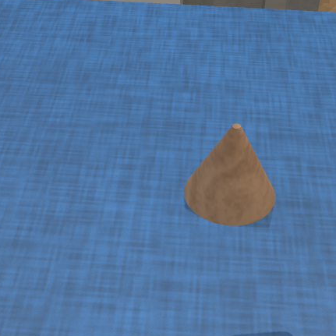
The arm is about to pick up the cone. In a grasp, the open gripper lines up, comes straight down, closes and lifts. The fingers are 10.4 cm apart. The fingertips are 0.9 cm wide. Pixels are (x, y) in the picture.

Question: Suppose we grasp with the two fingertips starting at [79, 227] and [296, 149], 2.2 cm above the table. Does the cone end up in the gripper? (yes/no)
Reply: no
